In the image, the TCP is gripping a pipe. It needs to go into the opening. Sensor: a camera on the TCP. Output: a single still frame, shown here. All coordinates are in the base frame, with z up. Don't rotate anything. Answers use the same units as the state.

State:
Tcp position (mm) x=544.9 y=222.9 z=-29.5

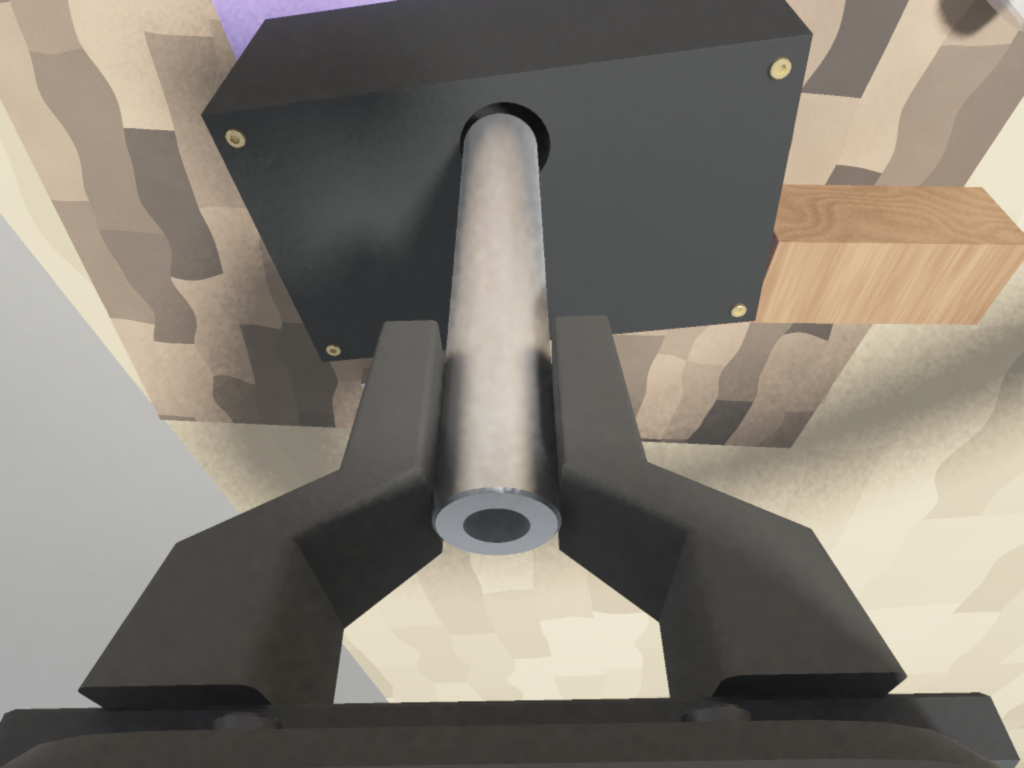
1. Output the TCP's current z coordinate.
-29.5 mm

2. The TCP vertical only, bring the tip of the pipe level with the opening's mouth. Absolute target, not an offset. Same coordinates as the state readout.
x=544.9 y=222.9 z=-31.2
